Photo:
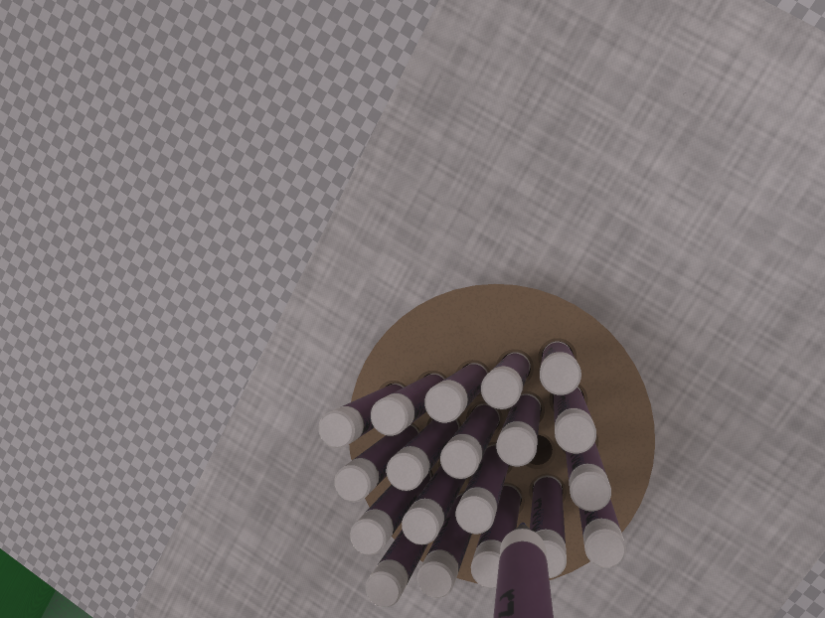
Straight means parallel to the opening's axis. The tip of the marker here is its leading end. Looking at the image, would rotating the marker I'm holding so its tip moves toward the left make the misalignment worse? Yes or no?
Yes
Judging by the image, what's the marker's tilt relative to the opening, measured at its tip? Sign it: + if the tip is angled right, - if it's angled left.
-3°
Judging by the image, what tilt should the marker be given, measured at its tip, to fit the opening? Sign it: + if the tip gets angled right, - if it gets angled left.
3°
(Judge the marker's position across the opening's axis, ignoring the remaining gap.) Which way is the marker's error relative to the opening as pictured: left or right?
Left
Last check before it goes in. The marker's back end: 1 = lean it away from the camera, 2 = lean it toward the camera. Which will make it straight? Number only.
1
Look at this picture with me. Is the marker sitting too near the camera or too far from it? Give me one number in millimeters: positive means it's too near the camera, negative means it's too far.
-10 mm
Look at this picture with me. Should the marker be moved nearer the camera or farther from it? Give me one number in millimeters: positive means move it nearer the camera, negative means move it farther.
+10 mm
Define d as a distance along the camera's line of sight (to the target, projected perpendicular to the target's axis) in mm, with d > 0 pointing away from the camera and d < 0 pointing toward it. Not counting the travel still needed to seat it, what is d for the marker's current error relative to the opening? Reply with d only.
10
